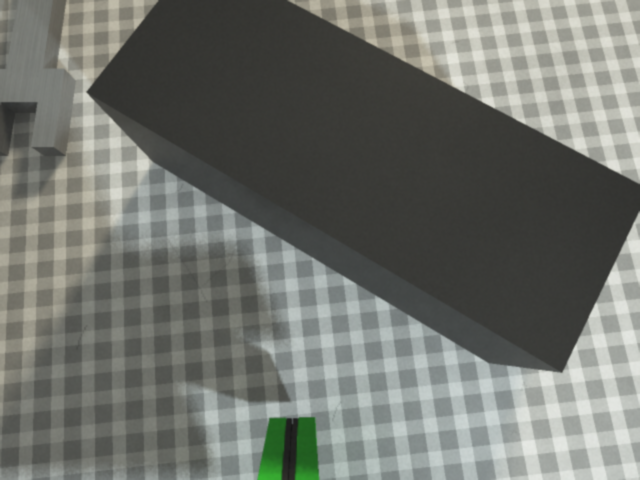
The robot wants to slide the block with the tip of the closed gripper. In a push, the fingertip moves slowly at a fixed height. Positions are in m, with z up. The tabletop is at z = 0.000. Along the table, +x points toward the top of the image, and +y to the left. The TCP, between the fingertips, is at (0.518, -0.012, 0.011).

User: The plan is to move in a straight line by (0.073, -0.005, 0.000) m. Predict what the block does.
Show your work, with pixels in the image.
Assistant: The push goes from (292, 427) to (311, 196).
In the image, it goes mostly up.
The center of mass is at (353, 173). Projected to the push's height, it's at (350, 187).
The push's line passes left of the center of mass.
Pushing up, left of the center of mass, turns it clockwise.
Answer: It slides, and turns clockwise by about 10° (seen from above).

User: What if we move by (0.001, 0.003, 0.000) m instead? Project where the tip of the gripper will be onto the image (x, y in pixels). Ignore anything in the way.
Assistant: (283, 425)
